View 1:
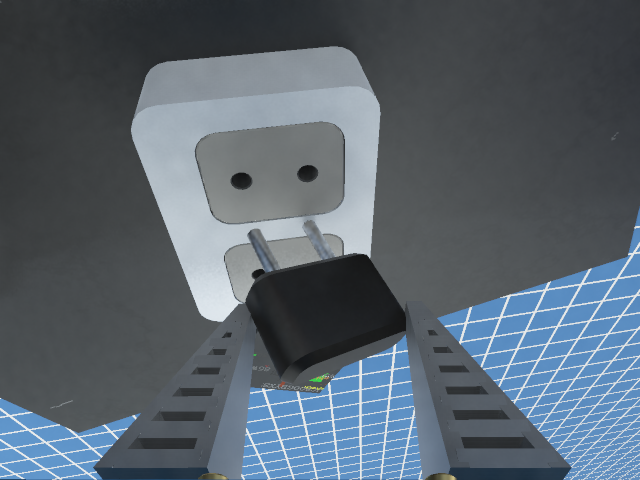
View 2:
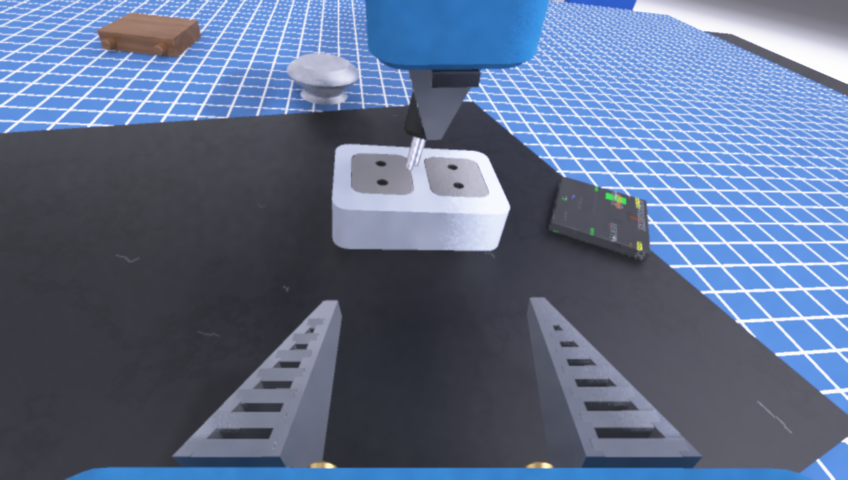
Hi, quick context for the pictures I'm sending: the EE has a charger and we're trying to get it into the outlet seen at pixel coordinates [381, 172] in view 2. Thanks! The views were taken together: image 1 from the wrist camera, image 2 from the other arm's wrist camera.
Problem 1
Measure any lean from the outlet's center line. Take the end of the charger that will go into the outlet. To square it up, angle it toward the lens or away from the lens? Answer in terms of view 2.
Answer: Away from the lens

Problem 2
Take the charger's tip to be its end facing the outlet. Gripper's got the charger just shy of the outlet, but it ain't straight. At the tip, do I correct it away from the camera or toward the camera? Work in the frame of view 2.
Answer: Away

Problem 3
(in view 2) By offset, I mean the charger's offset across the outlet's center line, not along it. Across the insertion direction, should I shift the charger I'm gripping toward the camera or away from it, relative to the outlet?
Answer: I should shift it toward the camera.

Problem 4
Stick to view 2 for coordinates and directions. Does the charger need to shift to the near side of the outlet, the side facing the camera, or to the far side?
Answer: near

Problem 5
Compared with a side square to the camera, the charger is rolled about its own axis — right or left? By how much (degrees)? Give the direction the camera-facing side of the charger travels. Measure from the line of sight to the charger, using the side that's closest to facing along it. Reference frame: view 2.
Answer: left, 8 deg

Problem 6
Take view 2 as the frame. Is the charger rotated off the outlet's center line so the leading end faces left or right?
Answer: left

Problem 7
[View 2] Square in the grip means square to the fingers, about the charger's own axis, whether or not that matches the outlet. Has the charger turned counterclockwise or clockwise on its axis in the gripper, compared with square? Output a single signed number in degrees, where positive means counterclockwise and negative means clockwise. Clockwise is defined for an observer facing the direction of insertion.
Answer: -25

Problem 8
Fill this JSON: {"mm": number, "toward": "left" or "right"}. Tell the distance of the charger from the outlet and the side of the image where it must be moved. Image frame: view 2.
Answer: {"mm": 15.7, "toward": "left"}

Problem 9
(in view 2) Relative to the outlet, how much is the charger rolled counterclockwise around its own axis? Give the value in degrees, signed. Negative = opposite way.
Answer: -20

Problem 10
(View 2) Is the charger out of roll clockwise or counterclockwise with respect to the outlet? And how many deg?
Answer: clockwise, 20 deg
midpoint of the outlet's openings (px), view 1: (274, 177)
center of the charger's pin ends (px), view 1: (281, 227)
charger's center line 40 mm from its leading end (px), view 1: (344, 340)
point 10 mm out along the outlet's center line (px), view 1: (277, 199)
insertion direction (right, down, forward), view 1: [-0.14, -0.70, 0.70]
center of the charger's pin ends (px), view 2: (411, 167)
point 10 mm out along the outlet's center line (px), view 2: (382, 156)
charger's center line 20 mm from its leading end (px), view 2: (421, 130)
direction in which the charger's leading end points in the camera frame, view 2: [-0.29, 0.90, 0.32]
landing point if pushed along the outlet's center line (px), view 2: (410, 173)
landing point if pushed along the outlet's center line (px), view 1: (280, 218)
